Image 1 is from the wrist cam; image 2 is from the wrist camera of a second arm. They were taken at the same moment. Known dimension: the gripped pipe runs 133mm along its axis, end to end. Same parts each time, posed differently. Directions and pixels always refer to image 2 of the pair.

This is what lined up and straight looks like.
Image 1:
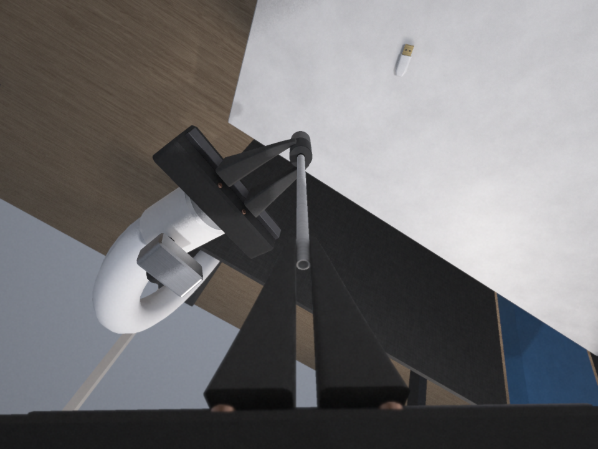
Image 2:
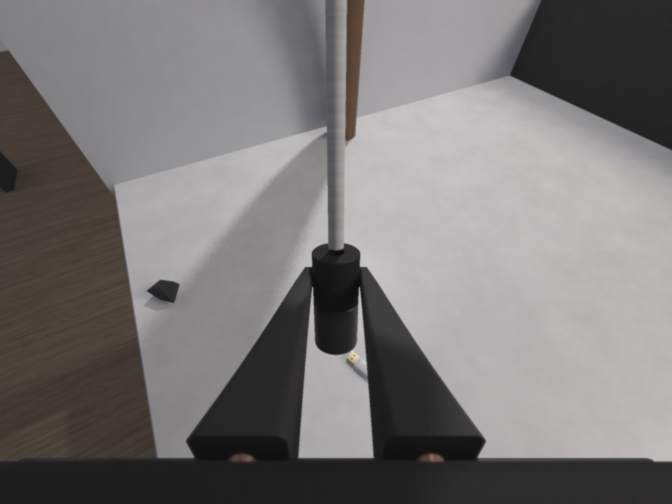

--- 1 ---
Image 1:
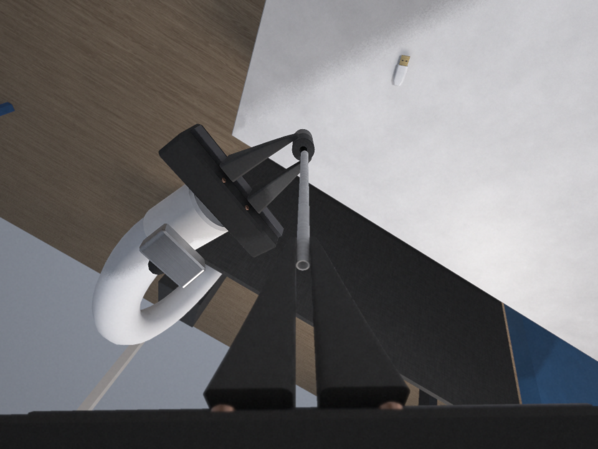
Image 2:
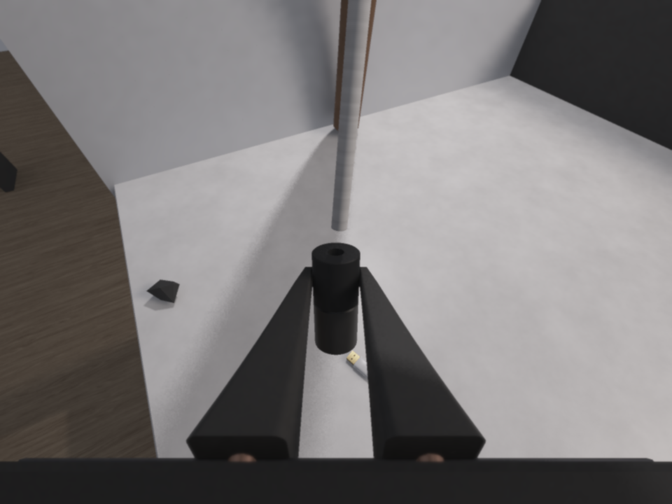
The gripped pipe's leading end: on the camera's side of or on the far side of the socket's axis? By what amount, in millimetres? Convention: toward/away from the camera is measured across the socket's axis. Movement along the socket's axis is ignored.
Far side, 0.2 mm

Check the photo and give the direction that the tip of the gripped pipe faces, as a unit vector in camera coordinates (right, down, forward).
[-0.08, 0.86, 0.50]

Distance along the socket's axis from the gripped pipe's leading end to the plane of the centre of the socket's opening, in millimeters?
10.4 mm
